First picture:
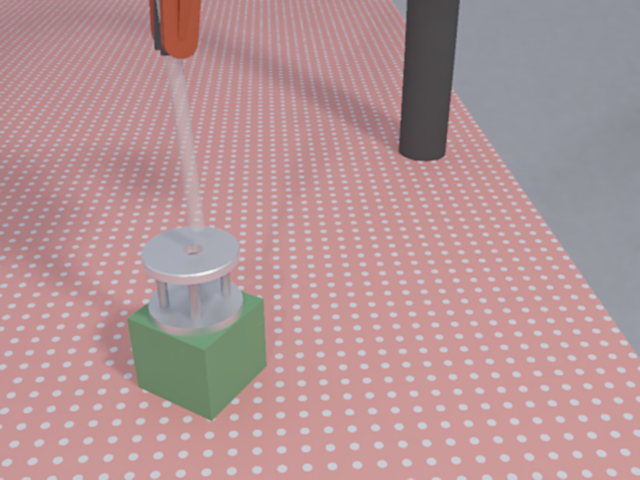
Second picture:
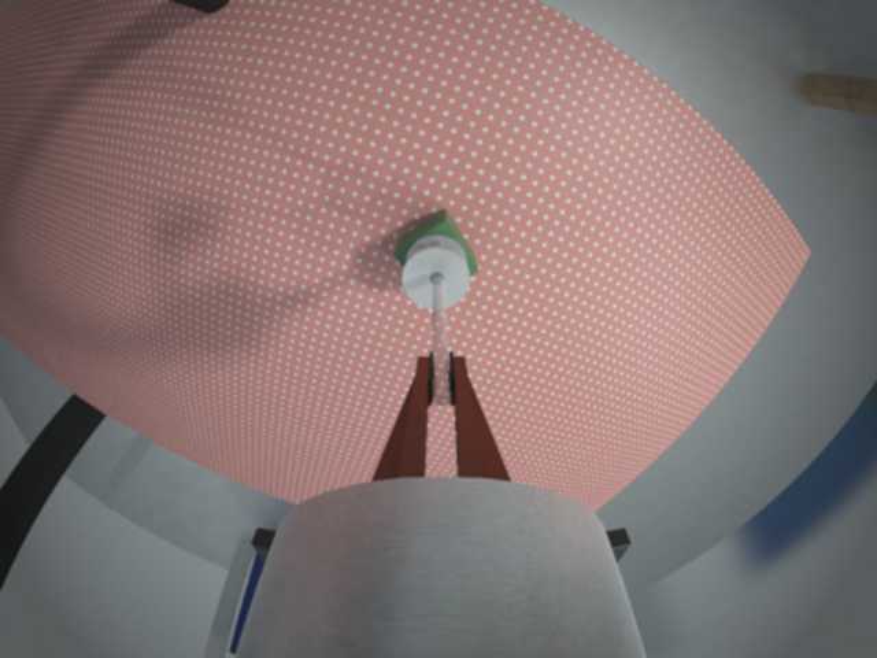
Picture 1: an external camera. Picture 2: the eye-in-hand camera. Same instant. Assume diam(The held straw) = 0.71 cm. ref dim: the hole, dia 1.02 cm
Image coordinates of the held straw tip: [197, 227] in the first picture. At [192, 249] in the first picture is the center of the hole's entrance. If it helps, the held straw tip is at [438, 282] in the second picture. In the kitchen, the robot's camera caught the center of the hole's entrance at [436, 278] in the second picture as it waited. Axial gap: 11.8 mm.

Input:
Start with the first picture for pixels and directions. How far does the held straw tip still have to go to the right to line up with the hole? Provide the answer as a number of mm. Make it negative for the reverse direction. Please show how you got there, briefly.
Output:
Tip at [197, 227], hole at [192, 249]
Gap along the axis ≈ 11.8 mm
Pushed straight in, it lands at [199, 249]
Its miss has a component of 6.4 px to the right
Scale that way ≈ 2.11 px/mm
Offset = 6.4 / 2.11 = 3.0 mm
=> -3.0
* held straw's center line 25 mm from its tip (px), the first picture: [190, 180]
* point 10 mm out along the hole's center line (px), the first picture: [190, 231]
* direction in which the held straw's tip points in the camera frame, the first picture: [0.03, 0.84, 0.55]
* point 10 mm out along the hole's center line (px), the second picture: [436, 284]
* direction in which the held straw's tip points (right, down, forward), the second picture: [-0.02, -0.56, 0.83]
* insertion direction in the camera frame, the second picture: [0.01, -0.52, 0.85]
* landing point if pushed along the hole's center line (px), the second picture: [438, 275]
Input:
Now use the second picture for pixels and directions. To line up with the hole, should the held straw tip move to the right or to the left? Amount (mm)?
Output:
1.1 mm left
